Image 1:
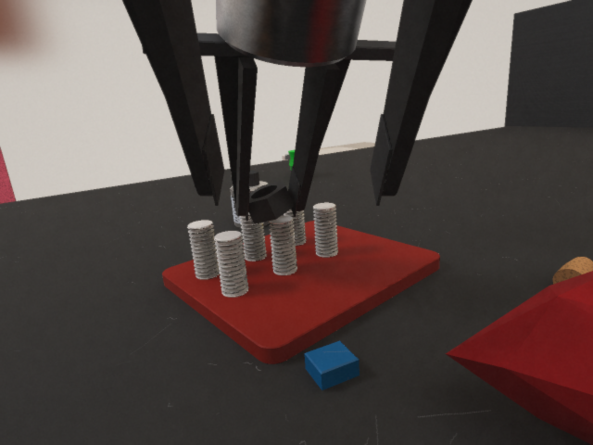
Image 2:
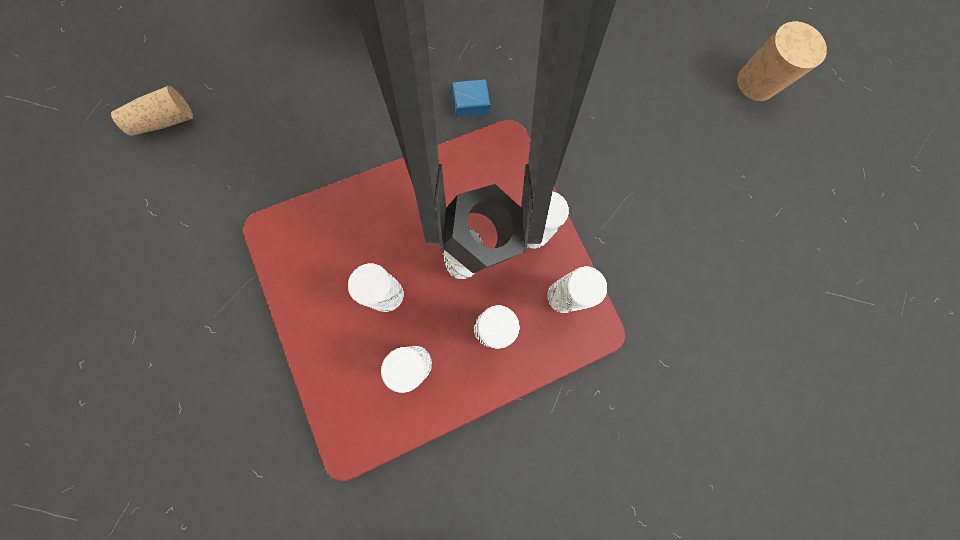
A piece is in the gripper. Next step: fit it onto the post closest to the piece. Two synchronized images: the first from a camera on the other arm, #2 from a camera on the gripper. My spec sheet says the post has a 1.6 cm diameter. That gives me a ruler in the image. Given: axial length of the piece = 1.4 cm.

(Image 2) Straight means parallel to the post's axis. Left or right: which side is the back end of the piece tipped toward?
Right

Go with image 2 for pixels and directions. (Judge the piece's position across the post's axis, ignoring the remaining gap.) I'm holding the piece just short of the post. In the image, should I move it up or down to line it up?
down

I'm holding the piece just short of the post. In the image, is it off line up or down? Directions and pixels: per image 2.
up

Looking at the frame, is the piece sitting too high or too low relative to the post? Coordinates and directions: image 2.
Too high

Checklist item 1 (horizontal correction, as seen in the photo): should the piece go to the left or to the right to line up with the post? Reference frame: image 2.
Left

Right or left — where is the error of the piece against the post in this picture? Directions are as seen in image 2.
Right
